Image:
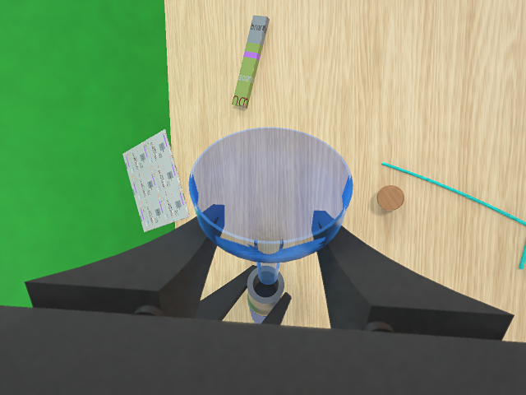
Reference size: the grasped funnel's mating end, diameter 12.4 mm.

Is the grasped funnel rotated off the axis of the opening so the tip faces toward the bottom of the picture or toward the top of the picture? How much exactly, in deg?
down, 11°
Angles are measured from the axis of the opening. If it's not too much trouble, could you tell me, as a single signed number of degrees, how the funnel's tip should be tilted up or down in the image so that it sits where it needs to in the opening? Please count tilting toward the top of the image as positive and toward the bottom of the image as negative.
+11°
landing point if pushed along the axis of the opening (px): (267, 279)
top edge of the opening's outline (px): (265, 271)
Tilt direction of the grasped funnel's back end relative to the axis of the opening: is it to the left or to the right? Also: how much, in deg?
left, 1°
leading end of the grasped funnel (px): (268, 275)
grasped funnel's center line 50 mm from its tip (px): (269, 215)
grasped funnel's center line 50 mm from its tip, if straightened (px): (271, 239)
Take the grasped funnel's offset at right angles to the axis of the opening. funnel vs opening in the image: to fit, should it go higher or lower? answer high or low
low
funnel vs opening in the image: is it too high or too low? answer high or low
high
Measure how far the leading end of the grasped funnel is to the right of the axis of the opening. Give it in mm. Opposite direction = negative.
1.1
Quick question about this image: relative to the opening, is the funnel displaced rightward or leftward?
It's displaced rightward.
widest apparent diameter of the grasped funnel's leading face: 19 px
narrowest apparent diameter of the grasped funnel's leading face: 18 px
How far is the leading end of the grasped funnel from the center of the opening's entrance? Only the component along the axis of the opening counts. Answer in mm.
Unclear when looking along the axis: probably 0 to 14 mm. A side view would settle it.
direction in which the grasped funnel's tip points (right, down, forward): [0.00, 0.66, 0.75]
